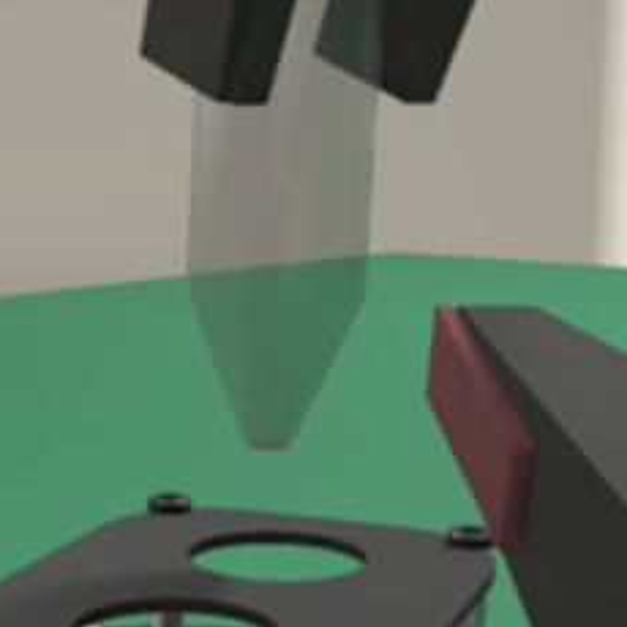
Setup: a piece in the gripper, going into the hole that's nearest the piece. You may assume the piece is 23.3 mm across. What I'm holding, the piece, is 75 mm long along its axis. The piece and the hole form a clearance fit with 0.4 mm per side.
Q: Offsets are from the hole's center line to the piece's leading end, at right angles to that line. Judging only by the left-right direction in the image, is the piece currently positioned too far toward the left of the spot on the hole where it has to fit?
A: Yes
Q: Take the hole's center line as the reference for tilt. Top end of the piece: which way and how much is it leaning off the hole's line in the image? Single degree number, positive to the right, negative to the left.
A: 2°
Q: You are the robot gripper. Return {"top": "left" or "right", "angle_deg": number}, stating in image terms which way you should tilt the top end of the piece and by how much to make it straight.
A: {"top": "left", "angle_deg": 2}
